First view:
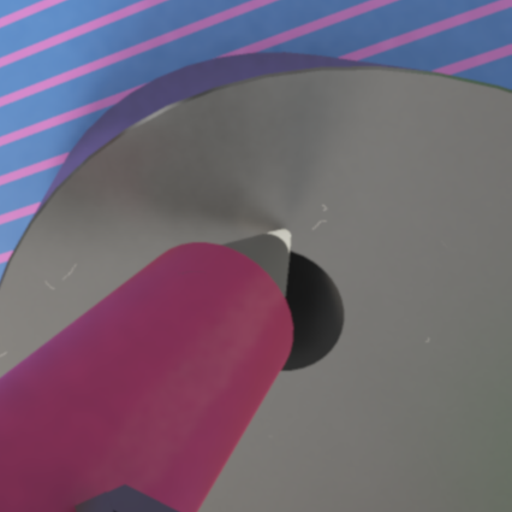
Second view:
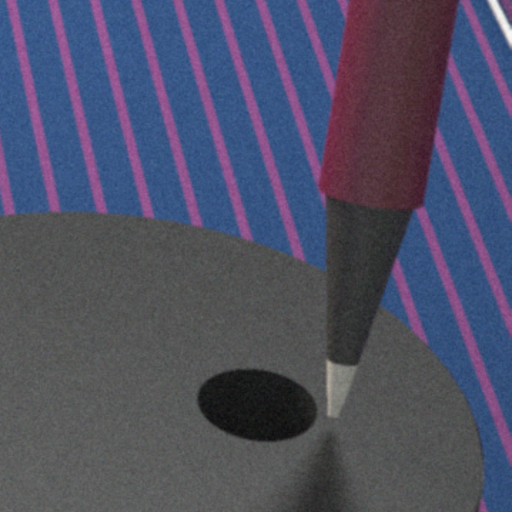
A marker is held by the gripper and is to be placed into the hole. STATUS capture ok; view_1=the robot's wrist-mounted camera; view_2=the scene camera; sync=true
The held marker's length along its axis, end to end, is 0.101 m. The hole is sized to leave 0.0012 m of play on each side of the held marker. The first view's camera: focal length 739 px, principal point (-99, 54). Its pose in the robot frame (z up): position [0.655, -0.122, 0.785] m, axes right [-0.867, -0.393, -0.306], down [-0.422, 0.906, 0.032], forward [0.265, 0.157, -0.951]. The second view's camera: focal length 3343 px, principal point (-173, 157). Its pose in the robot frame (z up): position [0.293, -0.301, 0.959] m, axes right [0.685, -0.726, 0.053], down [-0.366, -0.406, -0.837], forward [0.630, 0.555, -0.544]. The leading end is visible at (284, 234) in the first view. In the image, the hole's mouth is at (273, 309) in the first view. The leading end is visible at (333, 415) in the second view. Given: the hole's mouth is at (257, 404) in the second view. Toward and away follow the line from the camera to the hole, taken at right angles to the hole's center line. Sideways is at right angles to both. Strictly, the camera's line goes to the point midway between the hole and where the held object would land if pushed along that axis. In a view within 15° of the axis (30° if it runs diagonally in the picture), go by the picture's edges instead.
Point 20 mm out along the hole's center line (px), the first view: (304, 373)
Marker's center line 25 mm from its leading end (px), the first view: (232, 292)
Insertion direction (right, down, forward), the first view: [0.31, -0.03, 0.95]
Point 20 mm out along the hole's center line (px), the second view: (274, 290)
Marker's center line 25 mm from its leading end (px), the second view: (362, 245)
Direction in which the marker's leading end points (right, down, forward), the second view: [-0.13, 0.97, 0.21]
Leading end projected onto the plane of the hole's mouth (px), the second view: (331, 426)
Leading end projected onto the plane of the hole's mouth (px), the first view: (282, 231)
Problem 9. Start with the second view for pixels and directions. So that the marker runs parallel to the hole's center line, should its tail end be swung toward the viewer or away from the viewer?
Toward
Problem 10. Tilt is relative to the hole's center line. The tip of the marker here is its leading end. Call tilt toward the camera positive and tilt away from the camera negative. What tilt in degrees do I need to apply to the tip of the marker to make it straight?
-21°
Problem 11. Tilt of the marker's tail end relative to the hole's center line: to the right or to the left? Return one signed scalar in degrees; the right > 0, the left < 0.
0
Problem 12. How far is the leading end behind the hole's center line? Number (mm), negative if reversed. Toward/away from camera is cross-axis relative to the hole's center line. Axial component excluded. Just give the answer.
-2.1
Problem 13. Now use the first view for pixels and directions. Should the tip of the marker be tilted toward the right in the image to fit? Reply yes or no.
no
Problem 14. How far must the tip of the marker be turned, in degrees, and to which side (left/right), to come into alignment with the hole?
19 degrees, left
